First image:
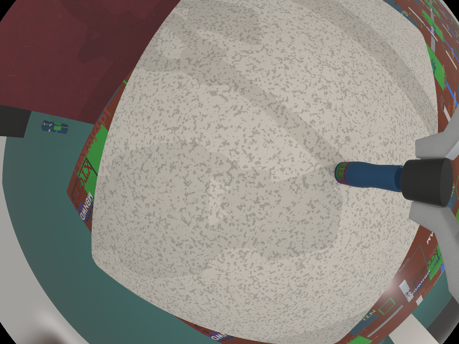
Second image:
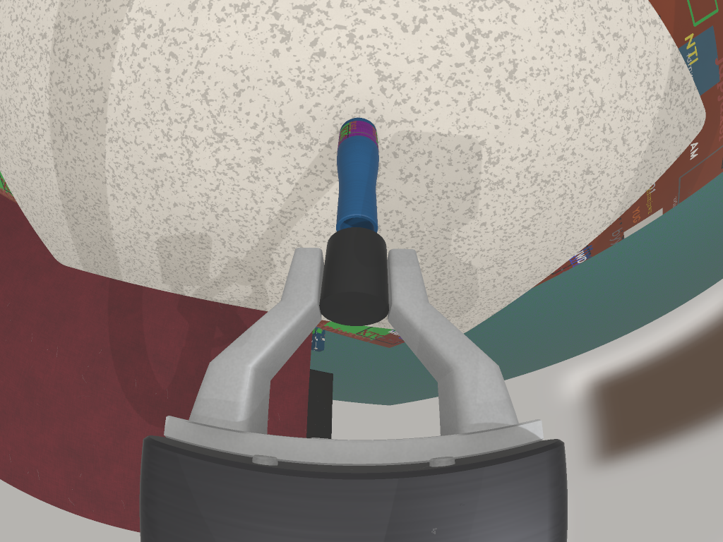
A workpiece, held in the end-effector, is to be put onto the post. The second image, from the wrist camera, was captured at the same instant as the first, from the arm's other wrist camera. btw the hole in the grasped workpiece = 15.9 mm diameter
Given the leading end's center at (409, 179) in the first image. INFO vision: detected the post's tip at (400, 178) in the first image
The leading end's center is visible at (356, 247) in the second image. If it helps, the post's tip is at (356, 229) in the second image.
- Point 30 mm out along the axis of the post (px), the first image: (443, 183)
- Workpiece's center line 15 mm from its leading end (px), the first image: (431, 181)
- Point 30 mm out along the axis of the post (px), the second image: (356, 305)
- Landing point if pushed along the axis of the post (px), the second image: (356, 231)
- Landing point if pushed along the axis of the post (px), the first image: (400, 178)
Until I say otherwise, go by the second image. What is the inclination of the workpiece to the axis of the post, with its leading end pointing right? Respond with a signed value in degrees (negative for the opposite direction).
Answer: 1
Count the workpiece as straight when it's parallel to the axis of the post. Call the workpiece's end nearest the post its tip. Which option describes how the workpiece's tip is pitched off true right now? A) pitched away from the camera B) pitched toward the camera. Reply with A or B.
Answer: A
